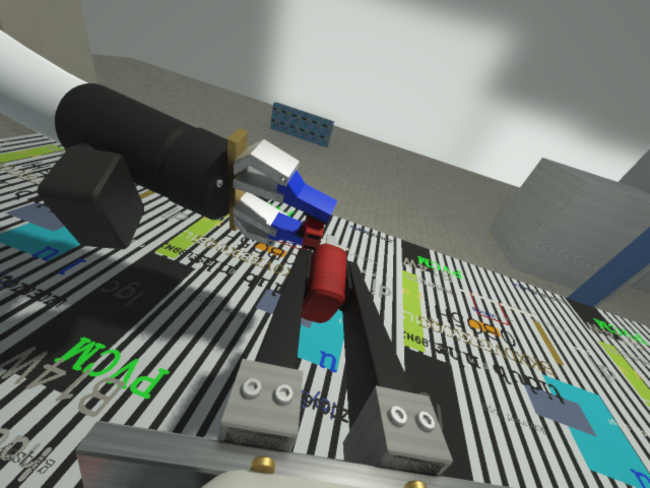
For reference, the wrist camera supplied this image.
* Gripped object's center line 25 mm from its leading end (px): [324, 271]
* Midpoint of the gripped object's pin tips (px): [327, 242]
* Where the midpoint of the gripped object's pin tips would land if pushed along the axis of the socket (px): [328, 240]
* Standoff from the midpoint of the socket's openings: 1.7 mm
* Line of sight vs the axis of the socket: 53°

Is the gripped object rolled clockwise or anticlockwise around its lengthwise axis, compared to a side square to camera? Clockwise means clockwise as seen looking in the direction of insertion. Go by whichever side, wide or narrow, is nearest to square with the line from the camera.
Clockwise

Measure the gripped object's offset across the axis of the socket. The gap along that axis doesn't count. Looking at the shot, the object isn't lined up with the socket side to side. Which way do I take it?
Left

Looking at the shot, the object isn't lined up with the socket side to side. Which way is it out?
Right
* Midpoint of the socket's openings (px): [311, 242]

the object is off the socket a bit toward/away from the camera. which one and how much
toward, 5.0 mm

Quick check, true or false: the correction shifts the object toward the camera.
False

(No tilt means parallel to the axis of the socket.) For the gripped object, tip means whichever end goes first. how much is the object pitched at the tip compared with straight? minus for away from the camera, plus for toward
-9°

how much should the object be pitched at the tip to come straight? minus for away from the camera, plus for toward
+9°
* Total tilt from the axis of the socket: 9°
